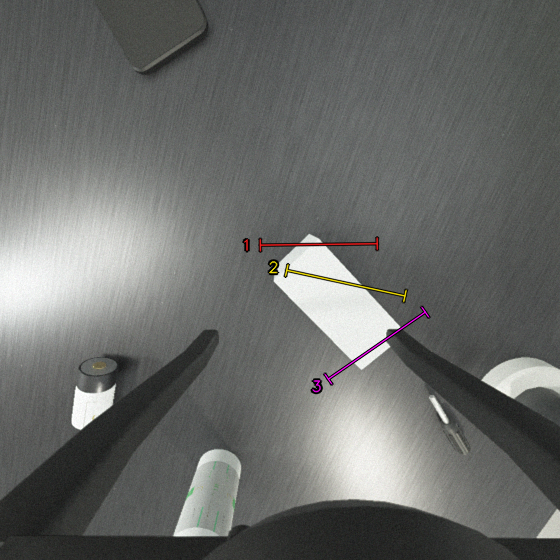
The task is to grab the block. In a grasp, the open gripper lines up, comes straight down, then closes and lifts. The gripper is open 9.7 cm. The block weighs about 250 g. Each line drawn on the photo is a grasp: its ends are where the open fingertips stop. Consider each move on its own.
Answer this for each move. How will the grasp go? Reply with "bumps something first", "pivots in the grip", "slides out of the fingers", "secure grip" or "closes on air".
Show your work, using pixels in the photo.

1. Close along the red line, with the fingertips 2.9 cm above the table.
Open fingertips: (260, 245) and (377, 243)
Way in: clear.
The fingers overlap it by 3.8 cm from their tips.
They meet a corner or a slope.
That's too steep for friction to hold.
Answer: slides out of the fingers

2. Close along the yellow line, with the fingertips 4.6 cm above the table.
Open fingertips: (286, 270) and (404, 295)
Way in: a finger hits the block at (275, 279).
Answer: bumps something first
